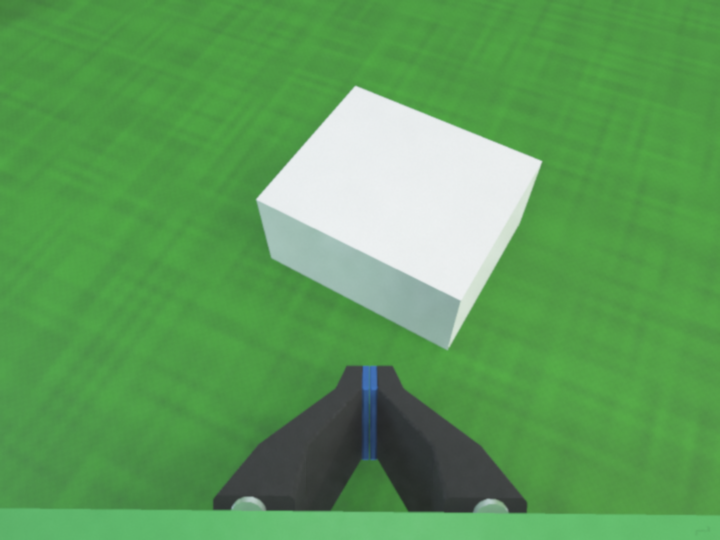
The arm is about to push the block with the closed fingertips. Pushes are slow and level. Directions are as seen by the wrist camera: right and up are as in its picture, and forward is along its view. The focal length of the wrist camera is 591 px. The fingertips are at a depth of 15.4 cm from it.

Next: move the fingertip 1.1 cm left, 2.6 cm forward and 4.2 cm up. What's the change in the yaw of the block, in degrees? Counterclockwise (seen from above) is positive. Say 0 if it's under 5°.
-24

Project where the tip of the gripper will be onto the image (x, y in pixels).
[332, 241]
